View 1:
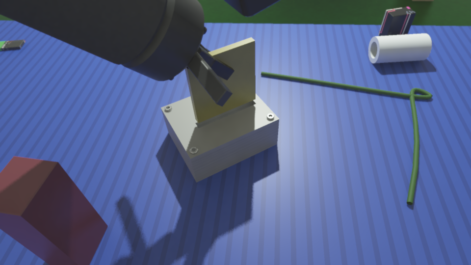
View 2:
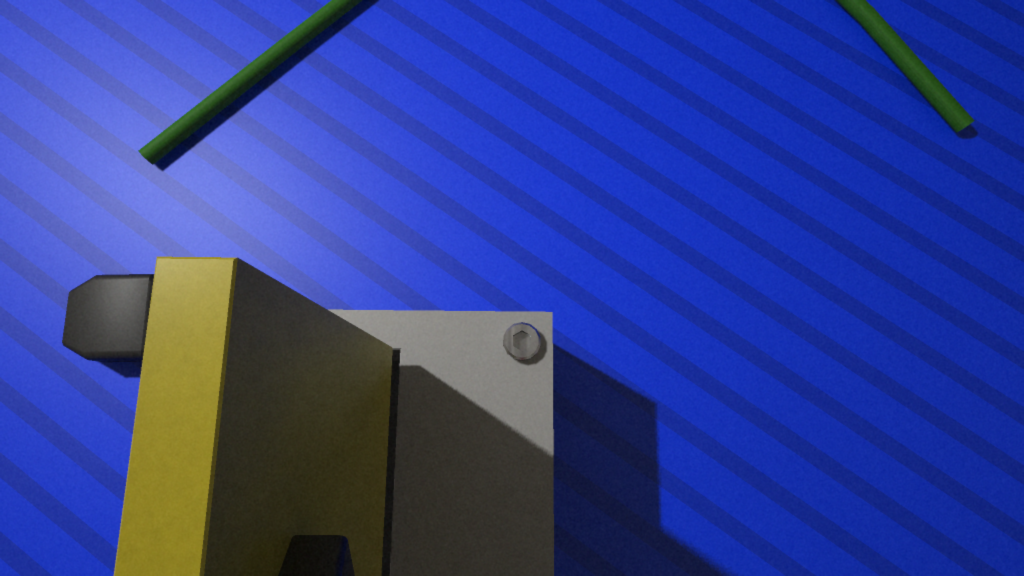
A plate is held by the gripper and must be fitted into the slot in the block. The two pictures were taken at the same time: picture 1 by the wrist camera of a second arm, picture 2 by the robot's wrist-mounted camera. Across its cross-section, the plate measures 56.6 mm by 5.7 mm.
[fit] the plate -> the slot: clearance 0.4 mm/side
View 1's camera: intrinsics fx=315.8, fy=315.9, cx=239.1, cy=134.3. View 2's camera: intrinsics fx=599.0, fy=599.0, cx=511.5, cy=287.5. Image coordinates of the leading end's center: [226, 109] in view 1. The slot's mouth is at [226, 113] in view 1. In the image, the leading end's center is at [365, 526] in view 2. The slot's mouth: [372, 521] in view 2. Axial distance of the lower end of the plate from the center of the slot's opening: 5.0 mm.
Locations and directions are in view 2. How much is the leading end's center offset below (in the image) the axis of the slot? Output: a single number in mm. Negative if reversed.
-0.1
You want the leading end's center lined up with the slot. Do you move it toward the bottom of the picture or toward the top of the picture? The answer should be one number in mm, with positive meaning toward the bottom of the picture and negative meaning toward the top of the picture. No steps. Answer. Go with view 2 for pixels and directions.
0.1
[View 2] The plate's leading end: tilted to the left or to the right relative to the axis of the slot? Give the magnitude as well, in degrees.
0°
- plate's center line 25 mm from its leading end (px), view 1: [223, 86]
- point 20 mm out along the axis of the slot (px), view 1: [224, 96]
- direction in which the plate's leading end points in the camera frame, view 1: [0.04, 0.66, 0.75]
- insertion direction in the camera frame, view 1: [0.04, 0.66, 0.75]
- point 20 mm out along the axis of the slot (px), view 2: [339, 547]
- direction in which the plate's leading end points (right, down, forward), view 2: [-0.01, 0.21, 0.98]
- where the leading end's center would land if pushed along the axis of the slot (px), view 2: [372, 520]
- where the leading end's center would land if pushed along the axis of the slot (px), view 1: [226, 113]
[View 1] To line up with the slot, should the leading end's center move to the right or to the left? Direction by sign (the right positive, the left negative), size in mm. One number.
-0.2
